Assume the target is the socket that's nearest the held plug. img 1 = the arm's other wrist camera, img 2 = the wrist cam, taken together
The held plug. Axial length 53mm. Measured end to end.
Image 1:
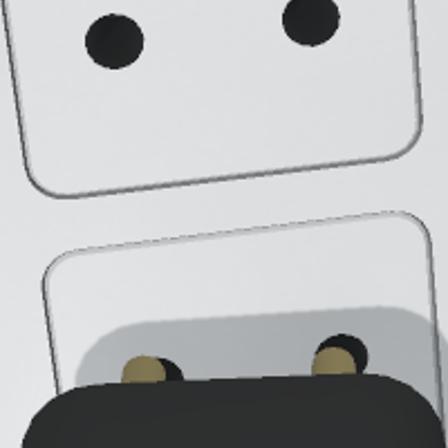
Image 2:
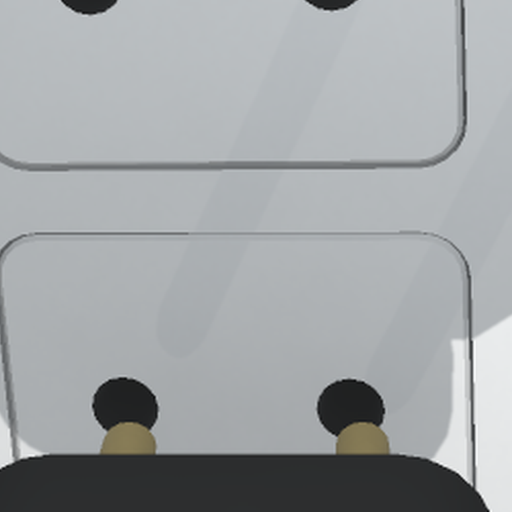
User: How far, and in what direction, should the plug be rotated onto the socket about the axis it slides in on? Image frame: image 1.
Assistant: 2 degrees counterclockwise
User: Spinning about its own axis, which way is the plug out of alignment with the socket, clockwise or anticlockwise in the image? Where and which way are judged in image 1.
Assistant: It's out clockwise.
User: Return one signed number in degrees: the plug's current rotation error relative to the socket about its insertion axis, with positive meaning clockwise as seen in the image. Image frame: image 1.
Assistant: 2
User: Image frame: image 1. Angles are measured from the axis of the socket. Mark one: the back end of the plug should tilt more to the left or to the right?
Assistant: right
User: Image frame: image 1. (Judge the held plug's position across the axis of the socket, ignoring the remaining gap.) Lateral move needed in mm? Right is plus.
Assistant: 1.0 mm
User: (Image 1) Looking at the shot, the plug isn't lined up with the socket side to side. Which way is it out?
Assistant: Left
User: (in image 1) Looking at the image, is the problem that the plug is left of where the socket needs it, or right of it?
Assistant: It's left of it.
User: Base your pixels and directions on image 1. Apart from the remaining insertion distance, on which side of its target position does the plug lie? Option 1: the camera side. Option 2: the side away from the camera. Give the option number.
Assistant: 1
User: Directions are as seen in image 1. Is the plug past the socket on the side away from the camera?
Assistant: No
